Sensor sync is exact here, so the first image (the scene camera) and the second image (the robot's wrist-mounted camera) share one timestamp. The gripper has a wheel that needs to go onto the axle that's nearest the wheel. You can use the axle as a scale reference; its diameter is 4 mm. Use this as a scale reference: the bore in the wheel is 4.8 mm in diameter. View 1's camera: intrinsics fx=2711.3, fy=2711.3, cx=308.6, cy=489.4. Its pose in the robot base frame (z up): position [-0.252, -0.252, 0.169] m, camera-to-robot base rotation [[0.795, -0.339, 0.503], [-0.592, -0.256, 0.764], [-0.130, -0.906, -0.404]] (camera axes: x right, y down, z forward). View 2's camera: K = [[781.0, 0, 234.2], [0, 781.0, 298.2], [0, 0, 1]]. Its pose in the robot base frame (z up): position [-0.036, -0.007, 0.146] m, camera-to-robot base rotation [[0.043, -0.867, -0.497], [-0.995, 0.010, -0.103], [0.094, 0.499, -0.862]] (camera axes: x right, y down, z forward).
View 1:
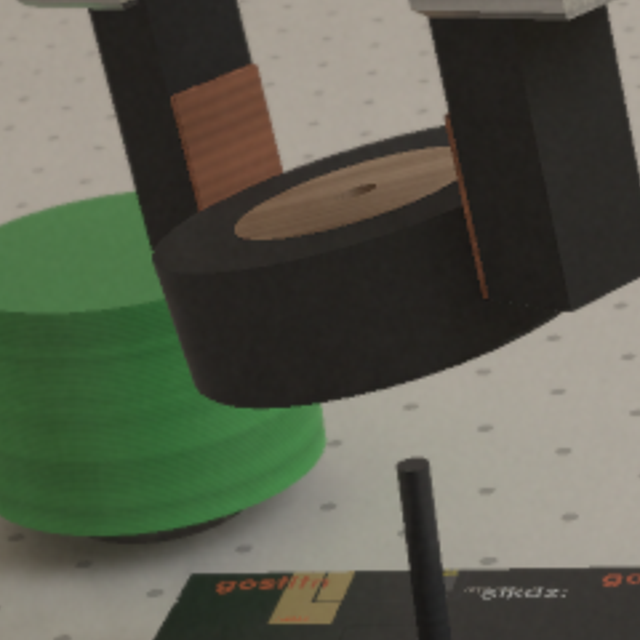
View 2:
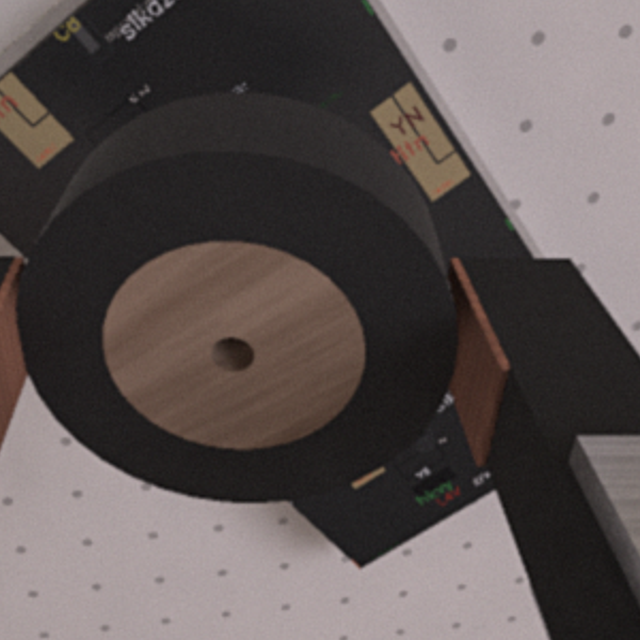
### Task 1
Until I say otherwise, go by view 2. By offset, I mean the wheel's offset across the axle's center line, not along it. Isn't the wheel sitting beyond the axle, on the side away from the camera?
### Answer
Yes
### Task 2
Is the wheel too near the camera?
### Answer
No
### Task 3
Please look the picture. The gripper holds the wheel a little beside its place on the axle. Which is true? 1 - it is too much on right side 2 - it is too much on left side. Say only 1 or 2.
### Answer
1
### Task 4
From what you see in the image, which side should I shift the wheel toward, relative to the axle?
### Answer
The left
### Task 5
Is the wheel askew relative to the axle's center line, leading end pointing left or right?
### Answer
Right
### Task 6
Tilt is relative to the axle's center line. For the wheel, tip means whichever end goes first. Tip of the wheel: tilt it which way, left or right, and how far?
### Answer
11° to the left
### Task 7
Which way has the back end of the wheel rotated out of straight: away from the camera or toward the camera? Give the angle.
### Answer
Away from the camera, 3°
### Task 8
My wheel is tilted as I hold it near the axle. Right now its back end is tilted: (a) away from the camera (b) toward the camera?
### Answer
a
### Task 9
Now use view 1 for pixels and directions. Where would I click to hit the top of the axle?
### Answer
x=412, y=464
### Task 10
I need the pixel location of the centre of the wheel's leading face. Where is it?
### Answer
x=397, y=325
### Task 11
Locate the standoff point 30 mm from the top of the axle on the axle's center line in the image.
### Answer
x=382, y=221
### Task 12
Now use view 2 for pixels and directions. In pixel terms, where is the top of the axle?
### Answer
x=224, y=214
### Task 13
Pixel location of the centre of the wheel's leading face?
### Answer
x=243, y=275
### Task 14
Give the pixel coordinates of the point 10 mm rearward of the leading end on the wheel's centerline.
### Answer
x=237, y=321
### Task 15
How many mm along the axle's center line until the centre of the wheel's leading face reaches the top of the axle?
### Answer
18 mm
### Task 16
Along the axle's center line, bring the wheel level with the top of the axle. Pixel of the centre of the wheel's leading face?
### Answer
x=230, y=217
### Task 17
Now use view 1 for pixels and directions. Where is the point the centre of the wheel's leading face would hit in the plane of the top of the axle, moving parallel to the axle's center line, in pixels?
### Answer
x=415, y=467
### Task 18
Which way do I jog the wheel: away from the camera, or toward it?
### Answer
away
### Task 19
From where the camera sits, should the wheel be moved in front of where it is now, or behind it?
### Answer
behind
